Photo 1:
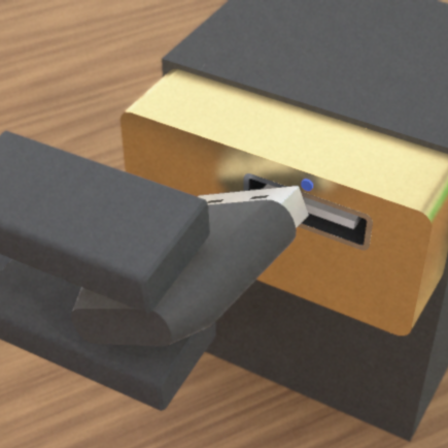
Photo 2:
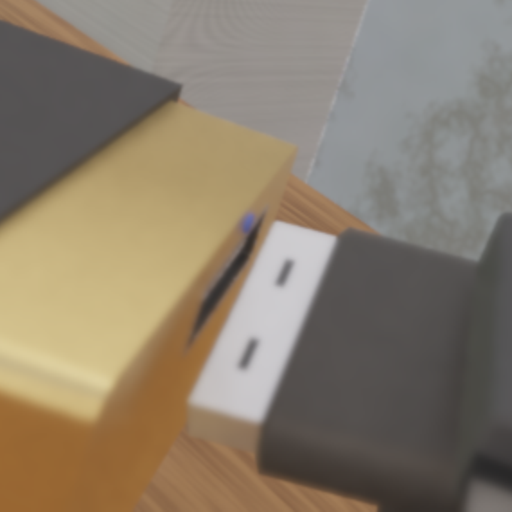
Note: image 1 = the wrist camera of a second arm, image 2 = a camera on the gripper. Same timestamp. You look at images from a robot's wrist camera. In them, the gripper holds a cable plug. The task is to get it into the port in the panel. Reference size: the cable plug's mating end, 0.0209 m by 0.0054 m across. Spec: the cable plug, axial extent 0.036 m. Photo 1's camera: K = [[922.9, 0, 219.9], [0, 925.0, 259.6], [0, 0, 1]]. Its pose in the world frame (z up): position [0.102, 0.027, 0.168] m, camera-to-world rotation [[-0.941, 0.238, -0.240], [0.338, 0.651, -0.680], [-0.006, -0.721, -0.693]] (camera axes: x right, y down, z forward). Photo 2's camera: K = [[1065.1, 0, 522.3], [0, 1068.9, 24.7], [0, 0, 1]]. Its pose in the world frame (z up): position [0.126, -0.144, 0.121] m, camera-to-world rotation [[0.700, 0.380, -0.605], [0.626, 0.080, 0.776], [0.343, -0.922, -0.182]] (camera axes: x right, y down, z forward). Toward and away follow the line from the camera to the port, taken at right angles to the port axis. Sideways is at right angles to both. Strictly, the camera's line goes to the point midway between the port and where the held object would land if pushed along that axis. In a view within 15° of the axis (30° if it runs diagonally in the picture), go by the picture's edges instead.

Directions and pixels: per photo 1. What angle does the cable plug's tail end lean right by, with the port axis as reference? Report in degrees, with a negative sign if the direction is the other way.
-5

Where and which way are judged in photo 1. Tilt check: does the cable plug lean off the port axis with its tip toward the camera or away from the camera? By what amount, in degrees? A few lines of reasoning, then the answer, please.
Tip at [252, 204]
30 mm back along its center line: [145, 302]
If it were straight, that would be at [154, 321]
The difference has a component of 8.3 px toward the camera
At about 3.81 px/mm, that's 8.3 / 3.81 = 2.2 mm
Its tail end leans asin(2.2 / 30) = 4° that way, so its tip points away from the camera
Answer: Away, 4°

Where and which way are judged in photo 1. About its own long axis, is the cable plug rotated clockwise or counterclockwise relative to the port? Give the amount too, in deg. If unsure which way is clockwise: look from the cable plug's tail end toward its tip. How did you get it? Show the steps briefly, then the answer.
Across its tip, its midline runs from [246, 190] to [257, 218]
Matched to the port, that would run from [253, 191] to [251, 217]
So it's rolled about 27° counterclockwise
Answer: Counterclockwise, 27°

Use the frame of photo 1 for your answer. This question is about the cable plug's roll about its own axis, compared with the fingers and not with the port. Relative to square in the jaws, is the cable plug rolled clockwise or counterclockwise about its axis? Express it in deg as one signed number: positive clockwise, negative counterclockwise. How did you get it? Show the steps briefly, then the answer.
Across its tip, its midline runs from [246, 190] to [257, 218]
Square in the fingers, that would run from [253, 191] to [250, 217]
So it's rolled about 28° counterclockwise
Answer: -28
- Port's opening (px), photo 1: [305, 211]
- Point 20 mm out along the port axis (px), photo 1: [247, 286]
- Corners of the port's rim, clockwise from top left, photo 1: [248, 177], [367, 219], [363, 246], [248, 204]
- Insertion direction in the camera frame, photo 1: [0.50, -0.60, 0.62]
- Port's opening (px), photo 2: [229, 273]
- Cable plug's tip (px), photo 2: [233, 320]
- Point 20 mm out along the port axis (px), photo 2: [416, 338]
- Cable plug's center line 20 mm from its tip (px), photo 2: [440, 376]
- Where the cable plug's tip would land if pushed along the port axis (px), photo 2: [203, 309]
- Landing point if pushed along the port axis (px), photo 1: [260, 194]

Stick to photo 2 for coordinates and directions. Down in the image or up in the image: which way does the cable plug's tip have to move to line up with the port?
Up

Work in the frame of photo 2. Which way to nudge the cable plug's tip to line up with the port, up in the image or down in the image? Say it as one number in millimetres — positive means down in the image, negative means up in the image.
-4.0

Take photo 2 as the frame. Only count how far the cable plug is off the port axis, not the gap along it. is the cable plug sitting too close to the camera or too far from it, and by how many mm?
too close to the camera, 7.4 mm

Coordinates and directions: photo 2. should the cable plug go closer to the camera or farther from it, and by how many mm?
farther from the camera, 7.4 mm

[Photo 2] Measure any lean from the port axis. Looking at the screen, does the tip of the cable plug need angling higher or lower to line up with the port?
Higher
